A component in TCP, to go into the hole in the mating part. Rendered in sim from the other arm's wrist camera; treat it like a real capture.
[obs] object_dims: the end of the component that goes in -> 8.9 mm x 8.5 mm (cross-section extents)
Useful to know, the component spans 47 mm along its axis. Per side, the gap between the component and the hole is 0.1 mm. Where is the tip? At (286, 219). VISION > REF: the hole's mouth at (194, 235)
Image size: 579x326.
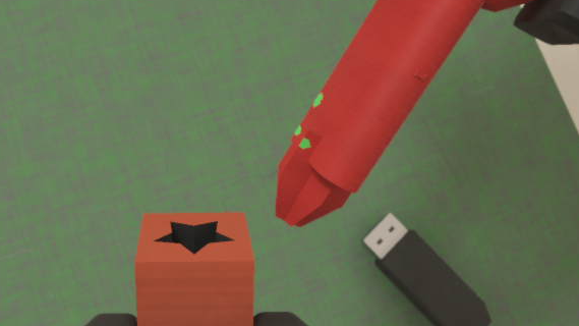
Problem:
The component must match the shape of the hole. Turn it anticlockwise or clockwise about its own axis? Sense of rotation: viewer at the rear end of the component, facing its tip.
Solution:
clockwise
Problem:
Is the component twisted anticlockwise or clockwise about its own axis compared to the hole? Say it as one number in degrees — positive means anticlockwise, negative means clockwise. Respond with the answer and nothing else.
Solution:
10
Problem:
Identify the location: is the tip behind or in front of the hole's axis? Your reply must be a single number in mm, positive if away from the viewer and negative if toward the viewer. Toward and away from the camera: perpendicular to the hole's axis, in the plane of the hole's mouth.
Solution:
2.7
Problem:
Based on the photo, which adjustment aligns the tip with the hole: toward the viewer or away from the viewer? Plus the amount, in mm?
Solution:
2.7 mm toward
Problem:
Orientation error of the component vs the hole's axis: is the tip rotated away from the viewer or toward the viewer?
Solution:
toward
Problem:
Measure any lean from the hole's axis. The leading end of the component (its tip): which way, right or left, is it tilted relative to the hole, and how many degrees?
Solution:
Left, 29°
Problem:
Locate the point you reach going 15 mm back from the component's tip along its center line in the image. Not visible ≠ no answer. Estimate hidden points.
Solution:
(356, 110)
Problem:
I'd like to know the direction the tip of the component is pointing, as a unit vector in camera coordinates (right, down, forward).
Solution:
[-0.48, 0.84, 0.26]
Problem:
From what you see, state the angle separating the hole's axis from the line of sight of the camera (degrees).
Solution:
65
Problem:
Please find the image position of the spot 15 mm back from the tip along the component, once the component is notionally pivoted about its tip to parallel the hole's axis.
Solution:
(290, 93)
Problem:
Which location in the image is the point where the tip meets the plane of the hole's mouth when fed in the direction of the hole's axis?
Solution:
(286, 227)
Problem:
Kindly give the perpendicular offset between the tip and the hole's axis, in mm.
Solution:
11.0
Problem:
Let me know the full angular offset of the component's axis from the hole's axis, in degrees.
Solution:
29
